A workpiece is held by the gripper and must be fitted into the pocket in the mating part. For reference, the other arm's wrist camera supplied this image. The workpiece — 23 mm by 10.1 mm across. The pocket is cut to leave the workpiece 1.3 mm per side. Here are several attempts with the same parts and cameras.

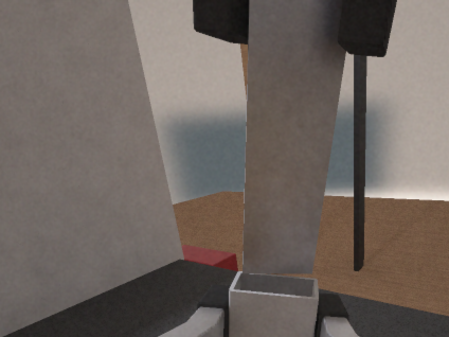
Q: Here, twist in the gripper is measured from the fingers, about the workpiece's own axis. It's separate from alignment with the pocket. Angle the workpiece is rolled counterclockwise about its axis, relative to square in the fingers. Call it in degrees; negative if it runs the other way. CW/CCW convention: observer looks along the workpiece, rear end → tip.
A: 24
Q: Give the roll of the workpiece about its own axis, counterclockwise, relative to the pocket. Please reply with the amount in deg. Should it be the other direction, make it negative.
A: 11
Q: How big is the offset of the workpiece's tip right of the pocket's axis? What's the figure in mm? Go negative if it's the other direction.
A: -0.2
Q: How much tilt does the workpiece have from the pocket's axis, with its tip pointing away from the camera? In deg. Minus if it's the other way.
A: 7

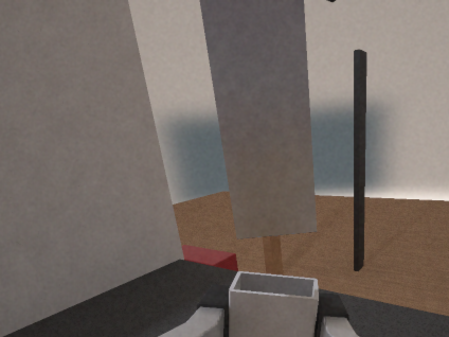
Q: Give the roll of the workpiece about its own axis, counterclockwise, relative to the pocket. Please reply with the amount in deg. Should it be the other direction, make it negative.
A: 5
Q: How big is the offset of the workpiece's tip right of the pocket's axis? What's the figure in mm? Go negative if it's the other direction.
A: -0.9
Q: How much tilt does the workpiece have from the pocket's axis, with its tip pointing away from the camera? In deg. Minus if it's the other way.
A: 0

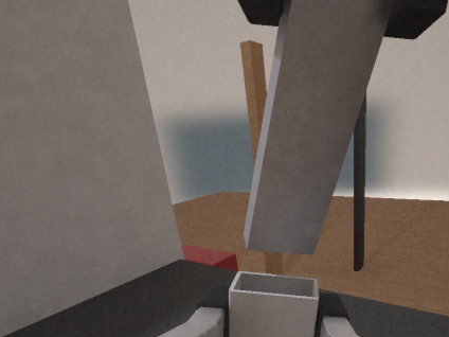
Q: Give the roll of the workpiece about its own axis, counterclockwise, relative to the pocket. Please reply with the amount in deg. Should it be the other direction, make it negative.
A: 17
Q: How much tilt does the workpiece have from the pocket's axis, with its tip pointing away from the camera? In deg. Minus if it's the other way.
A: 11

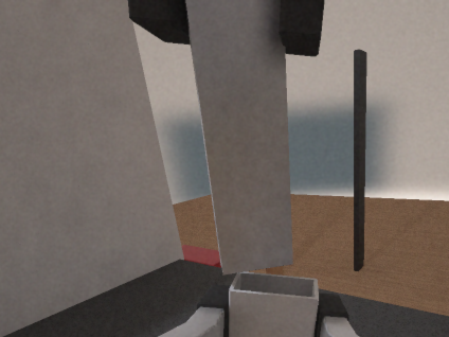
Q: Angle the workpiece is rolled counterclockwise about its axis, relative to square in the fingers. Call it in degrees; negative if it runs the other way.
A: 19
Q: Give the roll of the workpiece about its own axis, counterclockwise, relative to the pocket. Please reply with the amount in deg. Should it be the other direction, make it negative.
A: 19
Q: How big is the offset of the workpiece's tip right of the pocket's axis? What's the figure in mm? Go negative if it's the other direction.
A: -6.9
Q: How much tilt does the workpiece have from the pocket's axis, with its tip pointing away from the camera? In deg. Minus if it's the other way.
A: 2

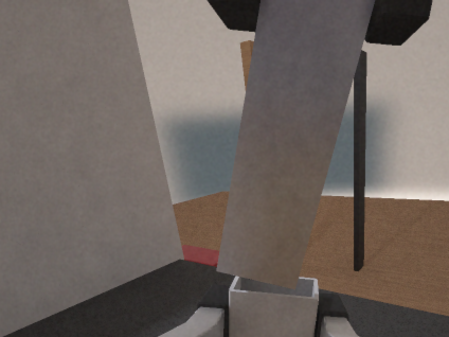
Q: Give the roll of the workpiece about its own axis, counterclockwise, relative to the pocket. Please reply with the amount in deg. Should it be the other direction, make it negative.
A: 0
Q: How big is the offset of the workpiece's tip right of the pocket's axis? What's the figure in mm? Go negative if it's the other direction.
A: -5.6
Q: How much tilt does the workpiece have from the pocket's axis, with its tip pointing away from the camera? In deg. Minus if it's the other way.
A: 1

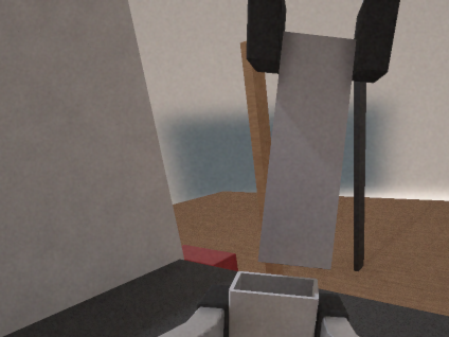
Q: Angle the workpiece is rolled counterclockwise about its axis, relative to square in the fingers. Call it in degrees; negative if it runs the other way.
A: 0
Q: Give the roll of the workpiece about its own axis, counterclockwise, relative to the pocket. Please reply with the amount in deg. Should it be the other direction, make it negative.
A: 0
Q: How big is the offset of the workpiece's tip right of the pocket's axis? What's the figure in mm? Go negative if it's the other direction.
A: 5.5
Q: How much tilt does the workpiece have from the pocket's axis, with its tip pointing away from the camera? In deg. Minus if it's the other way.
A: -22

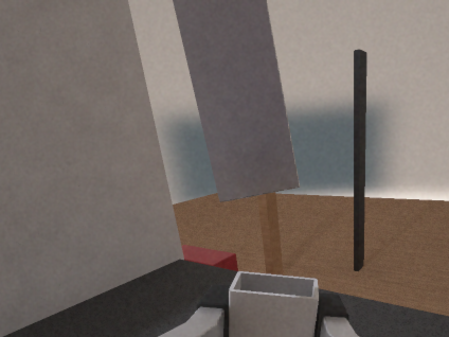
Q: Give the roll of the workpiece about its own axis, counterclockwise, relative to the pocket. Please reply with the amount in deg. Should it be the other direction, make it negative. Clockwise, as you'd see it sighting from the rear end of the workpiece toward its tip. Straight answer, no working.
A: 0
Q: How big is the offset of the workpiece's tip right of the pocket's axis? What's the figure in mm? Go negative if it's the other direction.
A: -6.1
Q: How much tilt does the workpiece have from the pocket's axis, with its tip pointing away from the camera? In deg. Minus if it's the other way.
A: -11

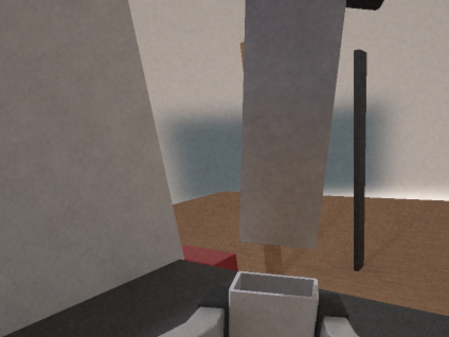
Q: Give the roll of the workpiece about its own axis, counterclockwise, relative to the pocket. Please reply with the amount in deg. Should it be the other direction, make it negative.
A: 0
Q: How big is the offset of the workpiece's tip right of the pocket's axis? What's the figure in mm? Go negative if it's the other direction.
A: 0.0
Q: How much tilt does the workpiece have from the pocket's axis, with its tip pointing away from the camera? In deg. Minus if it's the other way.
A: 0
